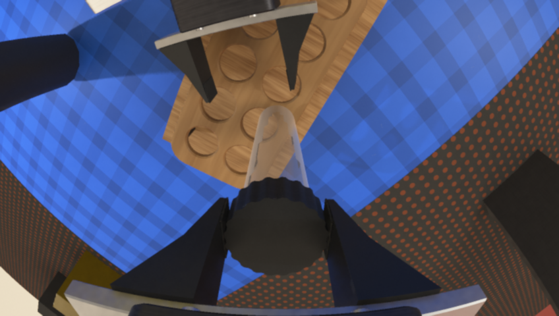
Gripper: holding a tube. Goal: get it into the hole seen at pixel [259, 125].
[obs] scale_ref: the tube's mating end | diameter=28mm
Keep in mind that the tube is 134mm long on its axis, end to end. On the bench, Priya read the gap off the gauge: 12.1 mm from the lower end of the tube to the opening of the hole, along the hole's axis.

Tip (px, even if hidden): x=276, y=122
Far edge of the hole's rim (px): x=255, y=141
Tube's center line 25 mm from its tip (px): x=276, y=133
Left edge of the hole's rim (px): x=241, y=121
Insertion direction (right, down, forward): [0.05, -0.47, 0.88]
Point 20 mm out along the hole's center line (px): x=256, y=135
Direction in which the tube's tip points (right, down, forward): [-0.01, -0.41, 0.91]
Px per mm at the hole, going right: 1.2
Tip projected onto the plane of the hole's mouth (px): x=277, y=117
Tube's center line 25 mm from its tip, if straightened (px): x=274, y=135

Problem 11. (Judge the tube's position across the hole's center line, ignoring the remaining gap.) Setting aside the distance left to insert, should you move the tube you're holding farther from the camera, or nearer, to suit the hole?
Farther

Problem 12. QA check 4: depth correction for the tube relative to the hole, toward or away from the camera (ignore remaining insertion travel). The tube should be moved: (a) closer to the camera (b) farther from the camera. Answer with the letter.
b

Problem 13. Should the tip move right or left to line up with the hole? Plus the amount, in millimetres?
12.8 mm left

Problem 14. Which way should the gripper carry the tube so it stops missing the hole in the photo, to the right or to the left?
It should carry it to the left.

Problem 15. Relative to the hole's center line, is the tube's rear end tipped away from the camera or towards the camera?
Towards

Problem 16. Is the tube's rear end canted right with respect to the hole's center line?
Yes
